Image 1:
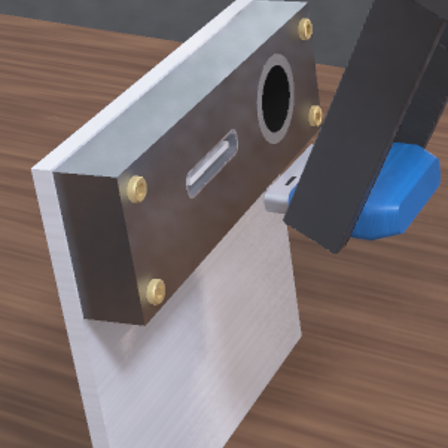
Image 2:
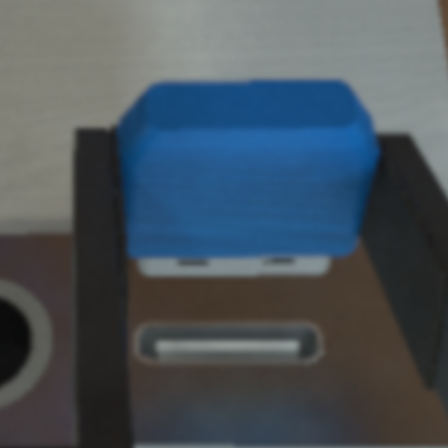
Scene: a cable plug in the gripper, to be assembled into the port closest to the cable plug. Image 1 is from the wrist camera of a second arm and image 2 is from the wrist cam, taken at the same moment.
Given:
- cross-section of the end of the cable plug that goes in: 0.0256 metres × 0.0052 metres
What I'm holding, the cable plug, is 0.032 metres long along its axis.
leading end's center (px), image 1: [289, 176]
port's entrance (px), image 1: [213, 162]
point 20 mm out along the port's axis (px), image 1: [292, 169]
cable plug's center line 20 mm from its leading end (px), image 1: [369, 188]
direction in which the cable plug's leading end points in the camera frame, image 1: [-0.93, -0.13, 0.33]
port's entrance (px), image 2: [227, 342]
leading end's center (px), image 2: [232, 260]
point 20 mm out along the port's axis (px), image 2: [225, 267]
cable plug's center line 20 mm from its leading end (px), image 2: [242, 169]
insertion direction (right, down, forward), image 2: [0.12, 0.63, 0.76]
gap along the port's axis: 19.6 mm
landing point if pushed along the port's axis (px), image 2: [234, 333]
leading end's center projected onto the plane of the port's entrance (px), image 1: [212, 170]
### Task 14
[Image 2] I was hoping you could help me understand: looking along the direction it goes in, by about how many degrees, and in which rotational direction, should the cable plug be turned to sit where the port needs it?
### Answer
3° clockwise
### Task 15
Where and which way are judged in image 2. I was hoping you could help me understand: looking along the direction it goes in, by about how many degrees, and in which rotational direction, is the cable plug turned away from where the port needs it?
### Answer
3° counterclockwise
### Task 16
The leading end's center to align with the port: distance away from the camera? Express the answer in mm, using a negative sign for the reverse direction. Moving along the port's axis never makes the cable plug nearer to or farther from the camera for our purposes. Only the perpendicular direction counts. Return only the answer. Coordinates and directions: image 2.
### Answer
-1.5
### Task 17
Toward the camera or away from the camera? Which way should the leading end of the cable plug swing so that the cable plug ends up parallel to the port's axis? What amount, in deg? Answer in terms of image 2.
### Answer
1° away
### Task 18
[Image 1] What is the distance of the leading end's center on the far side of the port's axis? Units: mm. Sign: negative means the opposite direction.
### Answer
-0.2
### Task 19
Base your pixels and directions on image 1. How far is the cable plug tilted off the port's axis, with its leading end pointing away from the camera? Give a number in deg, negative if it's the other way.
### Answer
3
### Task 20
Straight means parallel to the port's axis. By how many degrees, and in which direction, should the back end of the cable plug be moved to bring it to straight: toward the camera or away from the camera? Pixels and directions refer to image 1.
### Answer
3°, away from the camera
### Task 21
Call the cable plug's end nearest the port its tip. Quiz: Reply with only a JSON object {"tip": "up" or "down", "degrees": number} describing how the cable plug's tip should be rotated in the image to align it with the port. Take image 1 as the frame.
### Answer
{"tip": "down", "degrees": 3}
